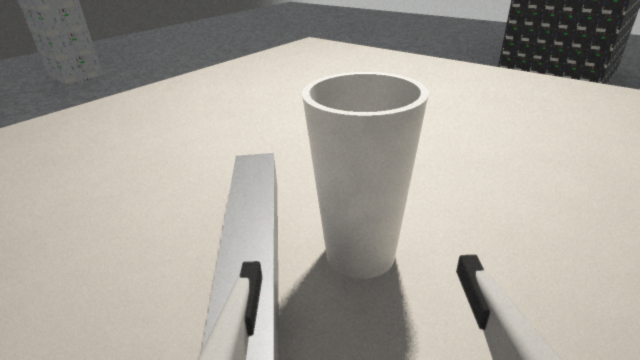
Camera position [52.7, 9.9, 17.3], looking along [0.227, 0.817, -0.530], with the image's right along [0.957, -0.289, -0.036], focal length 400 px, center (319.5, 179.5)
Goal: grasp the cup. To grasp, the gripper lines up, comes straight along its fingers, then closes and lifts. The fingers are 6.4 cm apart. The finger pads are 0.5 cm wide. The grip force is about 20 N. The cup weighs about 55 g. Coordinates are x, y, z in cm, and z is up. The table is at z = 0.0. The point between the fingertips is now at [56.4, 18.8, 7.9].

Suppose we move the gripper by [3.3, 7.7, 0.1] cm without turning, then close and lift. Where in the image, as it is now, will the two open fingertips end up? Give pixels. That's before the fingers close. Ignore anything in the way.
[299, 149] and [427, 144]

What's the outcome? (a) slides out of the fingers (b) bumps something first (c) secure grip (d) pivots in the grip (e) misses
c

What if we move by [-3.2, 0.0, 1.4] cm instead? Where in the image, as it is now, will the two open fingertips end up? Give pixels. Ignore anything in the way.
[146, 260] and [365, 254]
